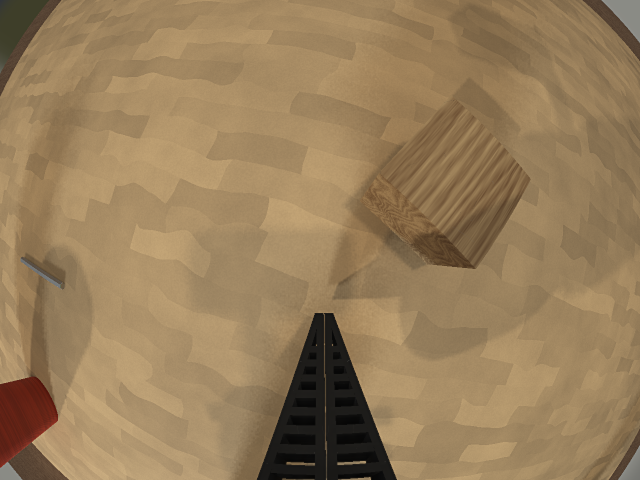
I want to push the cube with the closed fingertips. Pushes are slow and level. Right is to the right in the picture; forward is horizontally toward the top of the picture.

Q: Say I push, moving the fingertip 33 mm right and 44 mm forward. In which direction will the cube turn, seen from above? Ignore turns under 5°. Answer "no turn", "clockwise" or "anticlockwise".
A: clockwise

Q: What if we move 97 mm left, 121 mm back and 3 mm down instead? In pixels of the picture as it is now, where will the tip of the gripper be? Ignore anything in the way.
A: [170, 477]
